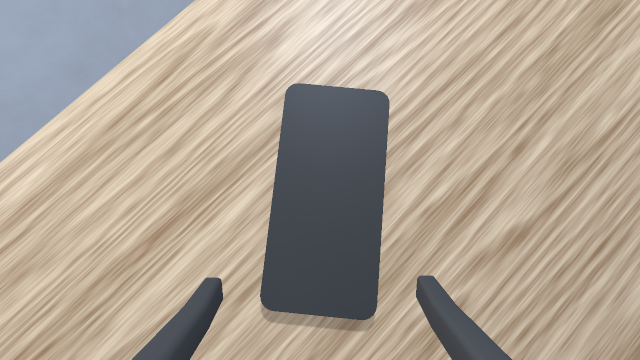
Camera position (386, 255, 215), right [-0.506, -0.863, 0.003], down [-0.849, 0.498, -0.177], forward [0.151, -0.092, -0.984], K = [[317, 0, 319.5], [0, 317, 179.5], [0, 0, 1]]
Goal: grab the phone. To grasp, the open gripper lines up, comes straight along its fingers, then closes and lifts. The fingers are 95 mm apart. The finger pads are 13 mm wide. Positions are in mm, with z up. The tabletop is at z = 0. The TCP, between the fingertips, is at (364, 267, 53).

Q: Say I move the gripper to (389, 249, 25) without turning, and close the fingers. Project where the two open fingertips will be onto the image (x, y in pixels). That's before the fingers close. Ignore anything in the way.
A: (245, 227) and (405, 226)

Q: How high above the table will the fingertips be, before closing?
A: 25 mm

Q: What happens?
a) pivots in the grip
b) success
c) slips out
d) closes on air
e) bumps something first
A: d
